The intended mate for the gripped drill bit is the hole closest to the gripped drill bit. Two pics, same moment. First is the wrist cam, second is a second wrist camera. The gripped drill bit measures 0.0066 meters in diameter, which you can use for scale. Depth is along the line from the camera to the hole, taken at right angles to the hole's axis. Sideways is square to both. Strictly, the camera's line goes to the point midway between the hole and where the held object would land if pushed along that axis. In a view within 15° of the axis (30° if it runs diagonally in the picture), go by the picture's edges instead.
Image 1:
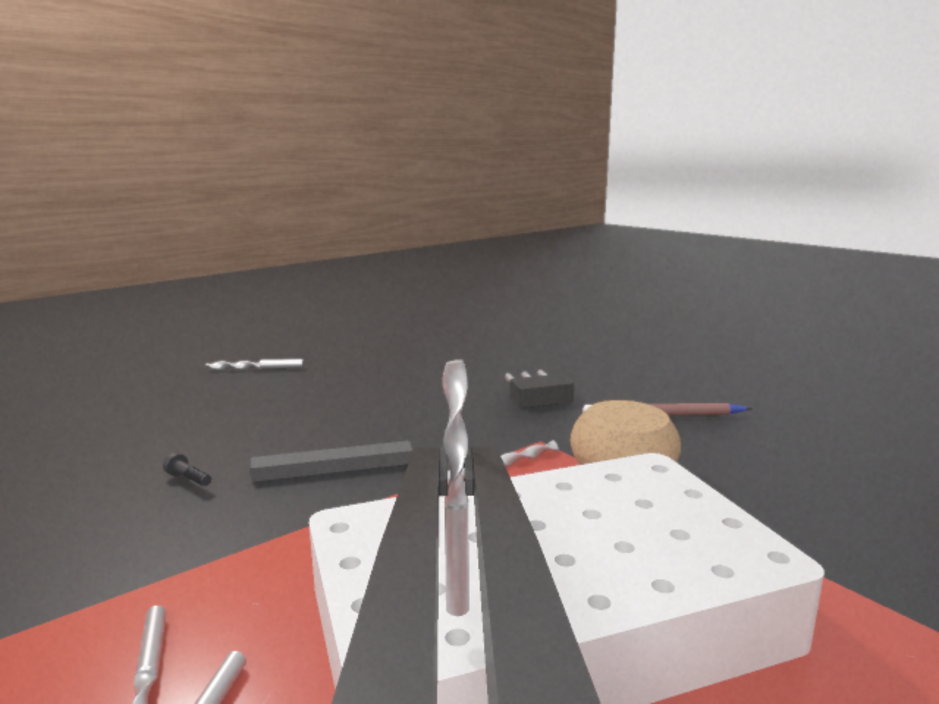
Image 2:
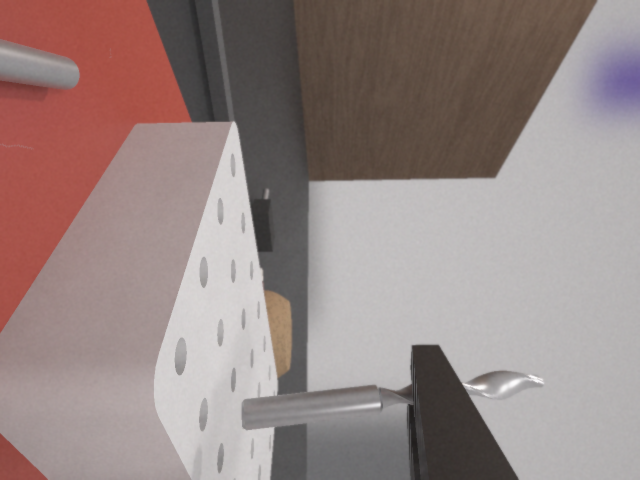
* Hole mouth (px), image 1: (457, 637)
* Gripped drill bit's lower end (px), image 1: (457, 611)
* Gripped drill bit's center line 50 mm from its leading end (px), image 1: (455, 435)
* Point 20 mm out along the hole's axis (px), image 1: (456, 576)
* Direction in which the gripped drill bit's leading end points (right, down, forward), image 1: [0.01, 0.99, 0.16]
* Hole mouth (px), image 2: (203, 414)
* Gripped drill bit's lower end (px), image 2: (242, 414)
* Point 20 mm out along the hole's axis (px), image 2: (293, 413)
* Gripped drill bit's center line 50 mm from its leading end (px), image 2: (457, 390)
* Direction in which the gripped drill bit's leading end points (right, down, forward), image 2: [-0.99, 0.07, -0.11]
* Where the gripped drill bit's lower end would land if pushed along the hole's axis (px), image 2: (203, 415)
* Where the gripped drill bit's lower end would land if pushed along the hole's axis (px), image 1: (458, 637)

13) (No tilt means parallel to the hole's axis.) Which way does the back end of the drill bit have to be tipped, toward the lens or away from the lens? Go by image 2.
Toward the lens

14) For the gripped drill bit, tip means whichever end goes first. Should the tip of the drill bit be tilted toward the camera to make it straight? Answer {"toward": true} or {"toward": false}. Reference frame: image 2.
{"toward": false}

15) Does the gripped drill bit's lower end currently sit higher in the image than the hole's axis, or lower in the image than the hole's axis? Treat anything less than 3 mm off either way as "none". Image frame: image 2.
none
